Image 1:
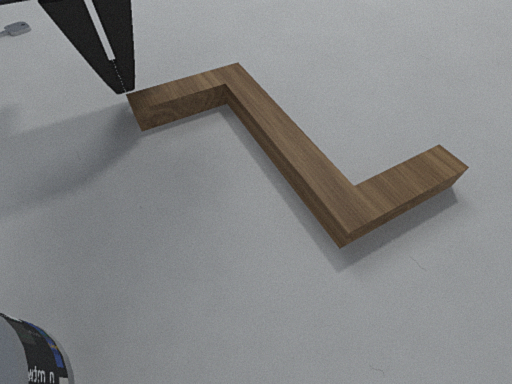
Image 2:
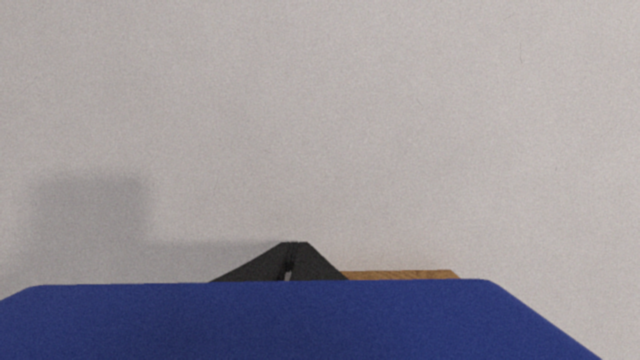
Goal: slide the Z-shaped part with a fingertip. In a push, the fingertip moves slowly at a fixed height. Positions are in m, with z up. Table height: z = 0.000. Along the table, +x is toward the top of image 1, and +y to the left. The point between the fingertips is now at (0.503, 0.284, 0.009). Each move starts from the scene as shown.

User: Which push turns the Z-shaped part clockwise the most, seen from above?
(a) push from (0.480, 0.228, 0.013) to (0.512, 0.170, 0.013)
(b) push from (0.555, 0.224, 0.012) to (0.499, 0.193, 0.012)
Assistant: (a)

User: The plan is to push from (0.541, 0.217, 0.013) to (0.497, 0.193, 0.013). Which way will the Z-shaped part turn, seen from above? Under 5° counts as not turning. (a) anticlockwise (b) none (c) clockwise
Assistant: b

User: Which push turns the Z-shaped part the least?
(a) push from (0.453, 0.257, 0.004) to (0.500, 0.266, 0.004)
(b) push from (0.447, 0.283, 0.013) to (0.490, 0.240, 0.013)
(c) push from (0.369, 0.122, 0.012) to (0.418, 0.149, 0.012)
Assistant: (c)

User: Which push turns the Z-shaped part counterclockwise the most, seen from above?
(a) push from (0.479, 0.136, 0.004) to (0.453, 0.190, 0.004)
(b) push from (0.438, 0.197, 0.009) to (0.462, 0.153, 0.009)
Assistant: (a)

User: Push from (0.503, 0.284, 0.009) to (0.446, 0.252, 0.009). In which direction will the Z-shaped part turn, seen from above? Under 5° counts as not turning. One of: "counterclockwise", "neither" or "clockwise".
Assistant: counterclockwise

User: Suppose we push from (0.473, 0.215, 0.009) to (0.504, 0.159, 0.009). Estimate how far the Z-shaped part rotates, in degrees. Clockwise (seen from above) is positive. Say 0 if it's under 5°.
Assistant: 27

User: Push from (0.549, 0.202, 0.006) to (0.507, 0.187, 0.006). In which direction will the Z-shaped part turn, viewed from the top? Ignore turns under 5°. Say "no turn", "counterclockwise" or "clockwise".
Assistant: no turn

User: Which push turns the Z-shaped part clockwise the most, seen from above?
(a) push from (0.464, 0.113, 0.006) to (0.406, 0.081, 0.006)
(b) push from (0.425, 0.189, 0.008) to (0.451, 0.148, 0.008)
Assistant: (a)

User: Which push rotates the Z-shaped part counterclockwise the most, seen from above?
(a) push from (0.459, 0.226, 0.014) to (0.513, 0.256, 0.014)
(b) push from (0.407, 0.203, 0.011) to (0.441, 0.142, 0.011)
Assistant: (b)
